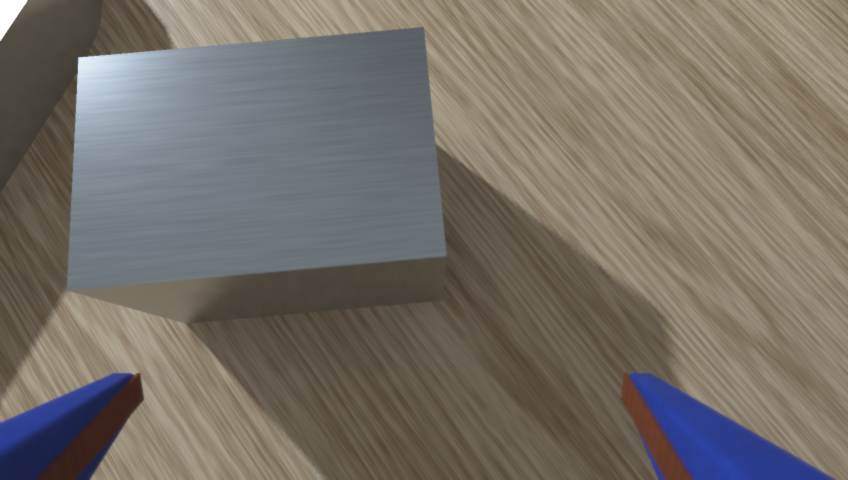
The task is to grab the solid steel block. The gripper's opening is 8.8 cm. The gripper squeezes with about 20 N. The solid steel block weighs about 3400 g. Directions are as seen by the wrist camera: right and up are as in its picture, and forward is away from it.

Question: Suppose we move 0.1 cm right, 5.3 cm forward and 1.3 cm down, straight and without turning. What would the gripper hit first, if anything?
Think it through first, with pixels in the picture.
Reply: Path of the gripper's tip: (380, 386) to (398, 388)
Height above the table: 10.5 cm to 5.0 cm
Nothing is in the way.
Answer: Nothing

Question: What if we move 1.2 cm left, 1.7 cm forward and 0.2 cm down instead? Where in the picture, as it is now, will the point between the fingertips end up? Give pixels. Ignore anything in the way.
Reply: (330, 378)

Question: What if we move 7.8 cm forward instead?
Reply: (398, 326)

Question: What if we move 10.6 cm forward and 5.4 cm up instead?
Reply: (401, 162)

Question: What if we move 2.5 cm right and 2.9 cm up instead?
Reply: (517, 228)

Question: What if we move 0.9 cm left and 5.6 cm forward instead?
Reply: (363, 338)

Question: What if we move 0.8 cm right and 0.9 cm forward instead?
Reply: (422, 375)
